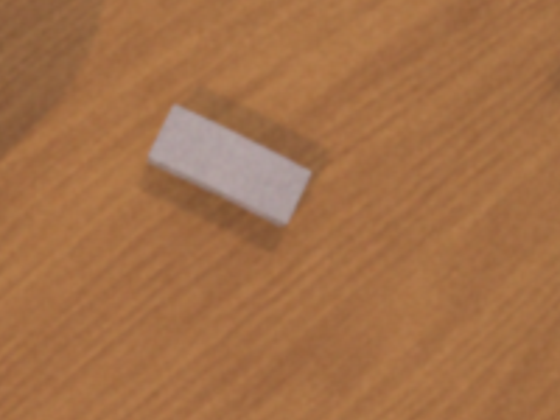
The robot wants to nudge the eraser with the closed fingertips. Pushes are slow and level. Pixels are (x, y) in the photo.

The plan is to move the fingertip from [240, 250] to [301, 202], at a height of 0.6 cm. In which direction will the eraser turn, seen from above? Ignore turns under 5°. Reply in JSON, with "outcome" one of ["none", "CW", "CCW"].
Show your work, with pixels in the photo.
In the photo, it goes mostly right.
The center of mass is at [228, 165].
The push's line passes below the center of mass.
Pushing right, below the center of mass, turns it counterclockwise.
Answer: {"outcome": "CCW"}
